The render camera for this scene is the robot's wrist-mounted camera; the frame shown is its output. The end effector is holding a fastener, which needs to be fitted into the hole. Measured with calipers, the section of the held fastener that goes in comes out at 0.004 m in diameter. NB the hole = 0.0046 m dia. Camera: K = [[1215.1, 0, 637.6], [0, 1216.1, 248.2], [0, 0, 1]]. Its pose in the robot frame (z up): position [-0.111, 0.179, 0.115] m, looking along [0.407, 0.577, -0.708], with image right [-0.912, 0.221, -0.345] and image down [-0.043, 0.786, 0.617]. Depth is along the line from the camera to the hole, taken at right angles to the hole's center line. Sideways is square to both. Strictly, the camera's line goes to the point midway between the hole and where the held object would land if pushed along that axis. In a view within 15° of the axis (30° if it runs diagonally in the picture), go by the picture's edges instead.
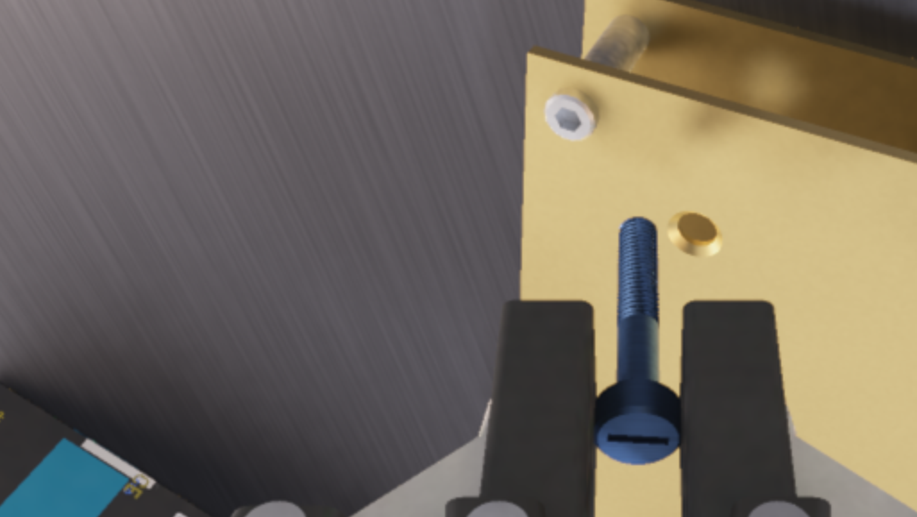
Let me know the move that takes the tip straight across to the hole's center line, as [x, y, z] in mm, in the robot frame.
[-1.4, 7.6, 0.0]

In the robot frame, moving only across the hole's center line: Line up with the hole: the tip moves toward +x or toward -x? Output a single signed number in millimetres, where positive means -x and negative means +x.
1.4

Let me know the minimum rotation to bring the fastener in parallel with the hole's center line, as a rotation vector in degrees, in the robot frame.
[5, 19, 0]

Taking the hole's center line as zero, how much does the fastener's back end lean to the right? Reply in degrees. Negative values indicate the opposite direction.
19

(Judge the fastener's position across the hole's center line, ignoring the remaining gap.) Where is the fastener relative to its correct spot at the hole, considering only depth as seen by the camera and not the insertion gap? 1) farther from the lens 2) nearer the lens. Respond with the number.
2

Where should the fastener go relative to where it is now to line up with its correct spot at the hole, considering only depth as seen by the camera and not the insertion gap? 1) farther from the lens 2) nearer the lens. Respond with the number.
1

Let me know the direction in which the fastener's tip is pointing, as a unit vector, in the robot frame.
[0.33, -0.09, -0.94]
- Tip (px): [638, 230]
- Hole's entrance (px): [694, 234]
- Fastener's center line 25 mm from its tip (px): [638, 423]
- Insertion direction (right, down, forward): [0.34, -0.62, 0.71]
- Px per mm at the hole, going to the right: 9.2

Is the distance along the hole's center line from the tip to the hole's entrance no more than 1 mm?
No
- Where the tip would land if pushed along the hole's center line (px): [668, 176]
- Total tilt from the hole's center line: 20 deg
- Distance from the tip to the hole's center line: 7.7 mm
